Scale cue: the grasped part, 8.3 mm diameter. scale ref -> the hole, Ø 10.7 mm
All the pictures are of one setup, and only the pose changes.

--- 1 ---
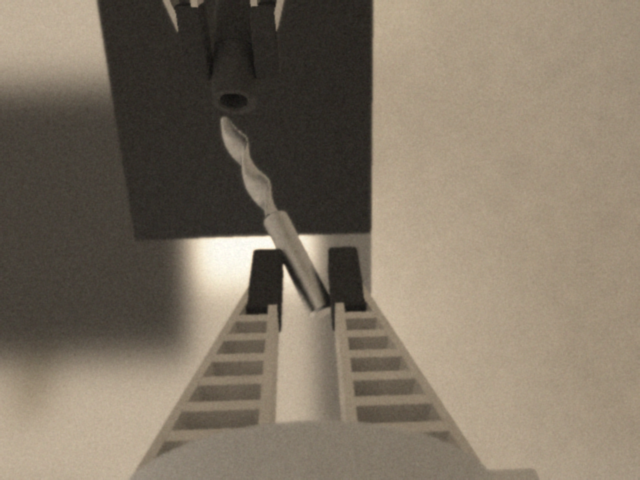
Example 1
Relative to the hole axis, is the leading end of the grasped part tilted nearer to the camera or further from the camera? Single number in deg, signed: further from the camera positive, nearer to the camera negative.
18

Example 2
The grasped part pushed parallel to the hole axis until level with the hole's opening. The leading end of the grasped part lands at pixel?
(227, 102)

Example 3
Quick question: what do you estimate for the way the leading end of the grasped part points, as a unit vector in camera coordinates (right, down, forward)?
[-0.43, -0.79, 0.43]

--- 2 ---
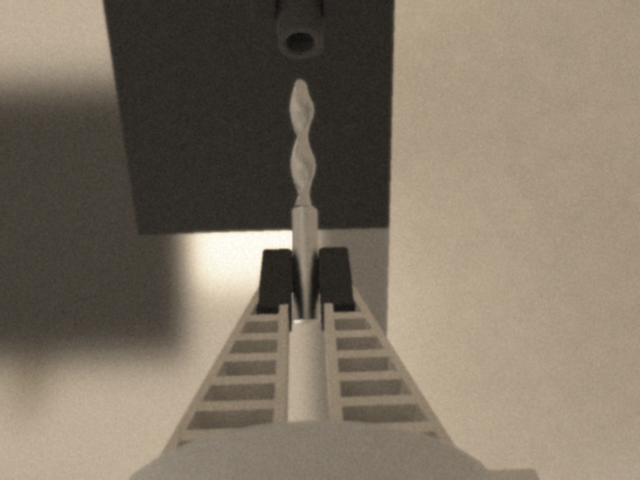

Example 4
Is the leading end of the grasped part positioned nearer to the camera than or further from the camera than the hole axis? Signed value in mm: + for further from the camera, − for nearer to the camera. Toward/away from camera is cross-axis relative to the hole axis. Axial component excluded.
0.0

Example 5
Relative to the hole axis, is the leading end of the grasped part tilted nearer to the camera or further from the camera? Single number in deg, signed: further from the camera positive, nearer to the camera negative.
0

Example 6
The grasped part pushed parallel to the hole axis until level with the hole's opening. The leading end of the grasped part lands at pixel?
(300, 44)

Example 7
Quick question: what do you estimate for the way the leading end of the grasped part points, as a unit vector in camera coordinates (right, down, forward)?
[-0.03, -0.97, 0.26]

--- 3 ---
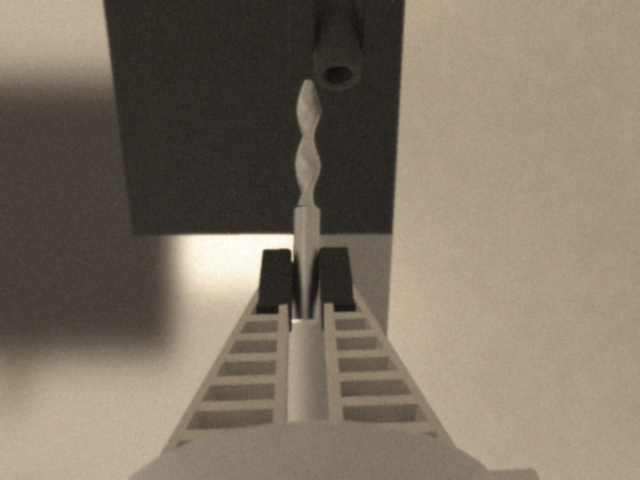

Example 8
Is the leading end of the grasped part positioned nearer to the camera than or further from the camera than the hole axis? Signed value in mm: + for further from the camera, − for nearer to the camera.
-1.3

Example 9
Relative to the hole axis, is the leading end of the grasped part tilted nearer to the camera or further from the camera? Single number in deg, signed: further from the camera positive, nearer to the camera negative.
0

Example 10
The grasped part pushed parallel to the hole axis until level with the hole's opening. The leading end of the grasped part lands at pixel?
(309, 75)

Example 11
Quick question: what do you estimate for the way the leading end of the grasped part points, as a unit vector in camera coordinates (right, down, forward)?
[0.01, -0.97, 0.26]

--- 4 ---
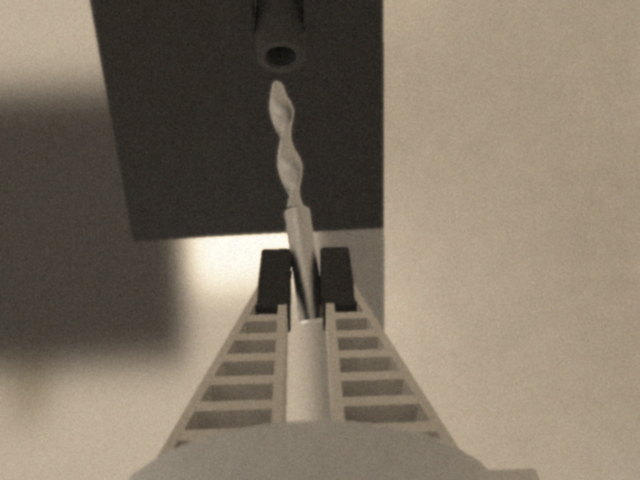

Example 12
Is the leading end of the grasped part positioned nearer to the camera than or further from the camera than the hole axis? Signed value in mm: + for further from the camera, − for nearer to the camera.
3.8

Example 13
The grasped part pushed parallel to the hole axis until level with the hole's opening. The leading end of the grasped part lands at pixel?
(277, 65)

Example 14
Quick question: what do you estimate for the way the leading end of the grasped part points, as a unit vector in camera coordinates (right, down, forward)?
[-0.15, -0.96, 0.25]

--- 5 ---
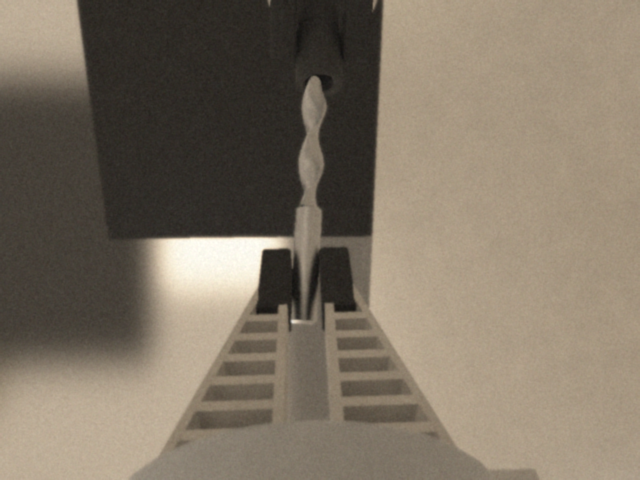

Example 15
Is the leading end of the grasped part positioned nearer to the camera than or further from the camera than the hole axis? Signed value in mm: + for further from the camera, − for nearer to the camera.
-6.5

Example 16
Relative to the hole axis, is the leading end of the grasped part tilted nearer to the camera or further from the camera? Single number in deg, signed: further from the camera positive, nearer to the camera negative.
-2

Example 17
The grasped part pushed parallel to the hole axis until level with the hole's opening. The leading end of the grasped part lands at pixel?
(315, 73)

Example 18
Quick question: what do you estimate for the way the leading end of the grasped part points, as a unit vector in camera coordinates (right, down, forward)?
[0.04, -0.97, 0.22]

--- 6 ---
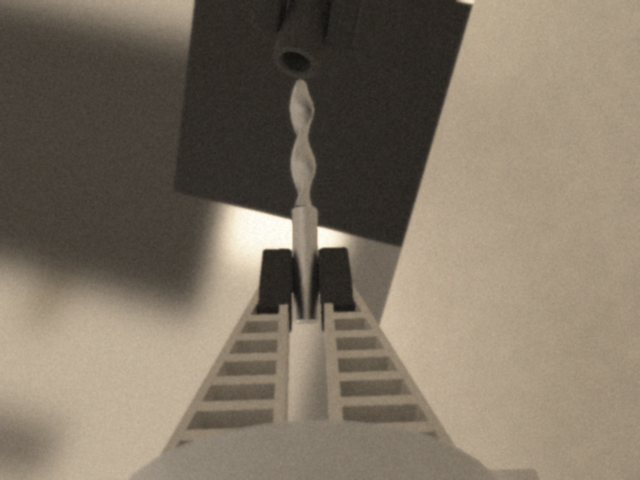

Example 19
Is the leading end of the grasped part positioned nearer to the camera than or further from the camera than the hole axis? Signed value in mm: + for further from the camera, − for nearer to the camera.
3.1

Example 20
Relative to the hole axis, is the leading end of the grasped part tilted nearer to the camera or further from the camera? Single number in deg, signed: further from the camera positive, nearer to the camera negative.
4

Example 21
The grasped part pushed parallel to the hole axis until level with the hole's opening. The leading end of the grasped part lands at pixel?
(305, 72)

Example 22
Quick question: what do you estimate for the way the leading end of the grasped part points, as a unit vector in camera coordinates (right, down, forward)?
[-0.03, -0.97, 0.26]

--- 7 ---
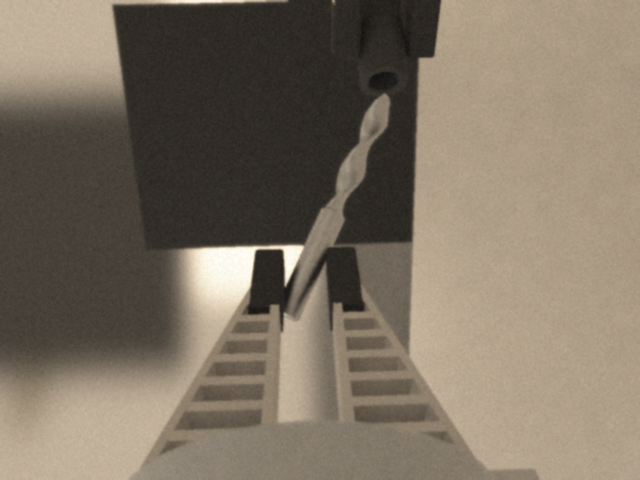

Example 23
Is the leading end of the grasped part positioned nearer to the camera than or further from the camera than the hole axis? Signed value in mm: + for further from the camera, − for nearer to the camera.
2.3

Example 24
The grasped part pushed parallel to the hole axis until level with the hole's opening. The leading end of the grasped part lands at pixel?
(383, 86)

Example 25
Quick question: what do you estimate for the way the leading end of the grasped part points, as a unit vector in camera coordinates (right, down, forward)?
[0.40, -0.88, 0.25]
